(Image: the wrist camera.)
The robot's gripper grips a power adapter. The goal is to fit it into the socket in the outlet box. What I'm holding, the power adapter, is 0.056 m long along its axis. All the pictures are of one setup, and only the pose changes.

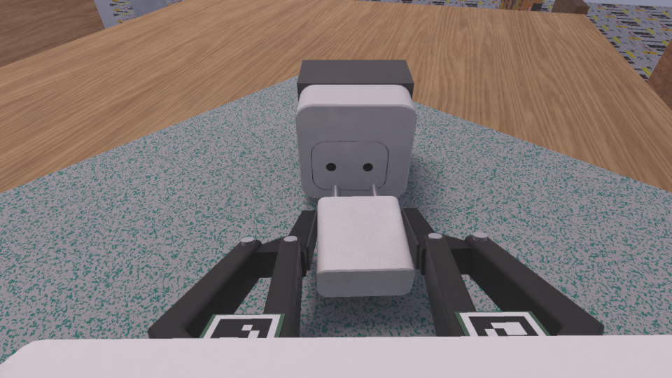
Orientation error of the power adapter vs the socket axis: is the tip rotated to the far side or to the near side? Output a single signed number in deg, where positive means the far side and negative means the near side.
-2

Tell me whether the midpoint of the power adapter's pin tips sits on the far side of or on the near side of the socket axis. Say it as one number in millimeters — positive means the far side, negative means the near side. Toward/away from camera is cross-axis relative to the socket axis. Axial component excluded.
3.8
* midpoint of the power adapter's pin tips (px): (354, 187)
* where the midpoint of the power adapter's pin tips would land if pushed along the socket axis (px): (354, 173)
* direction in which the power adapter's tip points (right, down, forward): [-0.03, -0.66, 0.75]

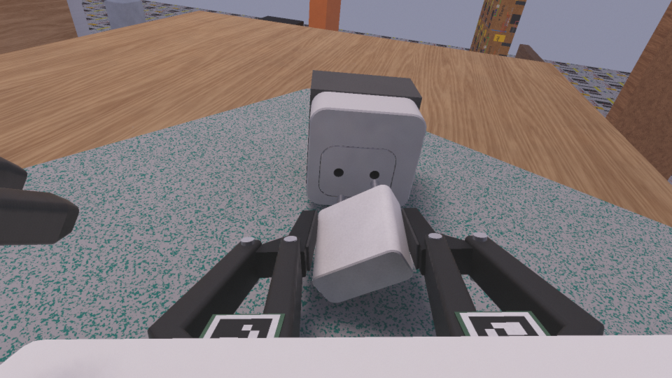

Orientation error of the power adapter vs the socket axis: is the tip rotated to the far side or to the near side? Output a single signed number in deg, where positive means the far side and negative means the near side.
-1

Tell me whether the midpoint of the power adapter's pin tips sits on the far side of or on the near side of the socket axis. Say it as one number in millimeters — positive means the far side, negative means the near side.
2.2
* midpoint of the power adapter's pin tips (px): (357, 190)
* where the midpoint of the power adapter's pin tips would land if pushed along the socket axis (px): (356, 177)
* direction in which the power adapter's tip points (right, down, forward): [0.02, -0.59, 0.80]

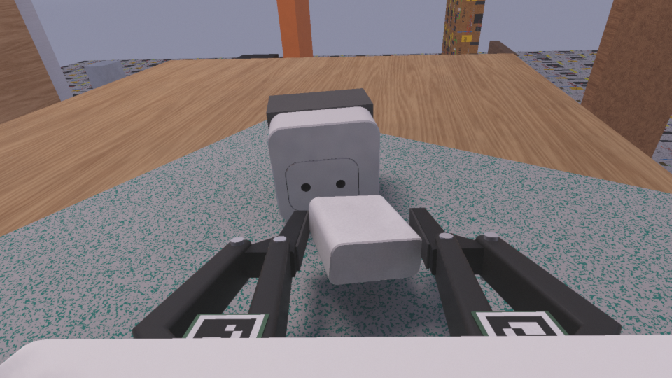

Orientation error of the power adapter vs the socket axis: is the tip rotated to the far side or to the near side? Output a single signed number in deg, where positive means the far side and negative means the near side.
5
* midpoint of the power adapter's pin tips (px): (337, 198)
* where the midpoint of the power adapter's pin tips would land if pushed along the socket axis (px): (334, 184)
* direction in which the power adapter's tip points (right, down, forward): [-0.26, -0.39, 0.88]

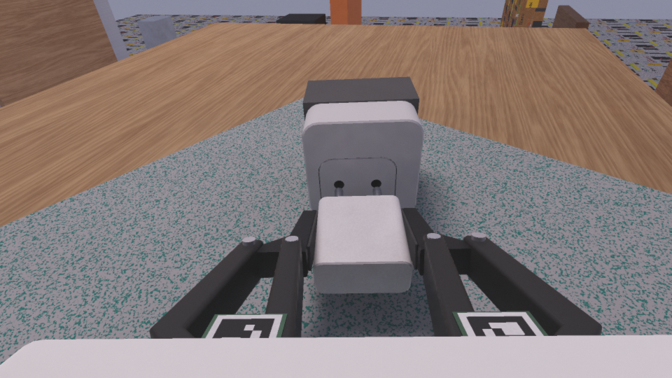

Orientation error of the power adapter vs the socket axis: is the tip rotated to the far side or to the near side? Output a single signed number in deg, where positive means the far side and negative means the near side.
0

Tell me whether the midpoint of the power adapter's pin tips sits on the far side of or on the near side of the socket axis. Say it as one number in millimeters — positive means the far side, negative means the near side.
0.0
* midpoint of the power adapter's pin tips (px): (357, 190)
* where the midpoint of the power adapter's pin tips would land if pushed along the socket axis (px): (357, 184)
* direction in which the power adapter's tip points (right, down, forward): [0.02, -0.59, 0.80]

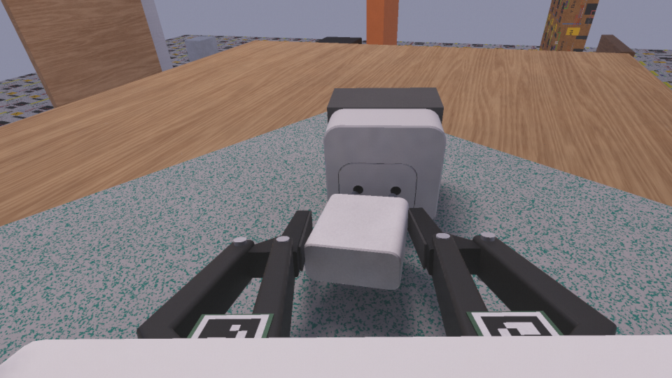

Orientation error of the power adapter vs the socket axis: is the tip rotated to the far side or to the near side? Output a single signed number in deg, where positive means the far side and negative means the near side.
5

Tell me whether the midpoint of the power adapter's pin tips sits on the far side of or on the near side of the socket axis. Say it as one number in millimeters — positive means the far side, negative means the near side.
1.2
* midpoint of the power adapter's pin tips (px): (373, 195)
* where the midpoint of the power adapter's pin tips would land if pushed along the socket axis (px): (373, 192)
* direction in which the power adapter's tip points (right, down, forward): [0.25, -0.46, 0.85]

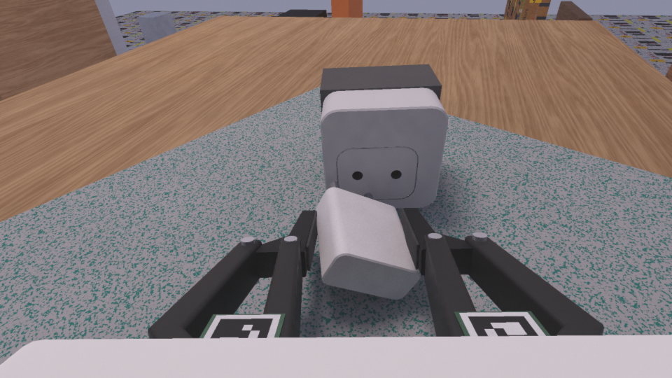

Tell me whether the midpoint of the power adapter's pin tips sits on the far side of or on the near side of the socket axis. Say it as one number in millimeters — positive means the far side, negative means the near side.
6.2
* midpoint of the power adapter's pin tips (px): (351, 190)
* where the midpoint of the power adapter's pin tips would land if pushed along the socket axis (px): (351, 187)
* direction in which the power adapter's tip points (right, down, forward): [-0.11, -0.59, 0.80]

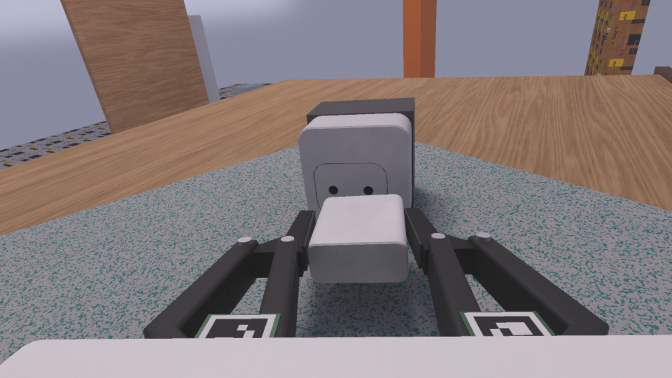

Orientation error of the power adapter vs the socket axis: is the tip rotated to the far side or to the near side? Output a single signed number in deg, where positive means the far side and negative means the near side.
4

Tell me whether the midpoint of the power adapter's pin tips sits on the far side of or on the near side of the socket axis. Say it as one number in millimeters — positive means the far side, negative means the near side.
-3.3
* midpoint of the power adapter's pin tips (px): (365, 197)
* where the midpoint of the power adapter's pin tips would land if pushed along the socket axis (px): (367, 190)
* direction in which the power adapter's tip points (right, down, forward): [0.13, -0.41, 0.90]
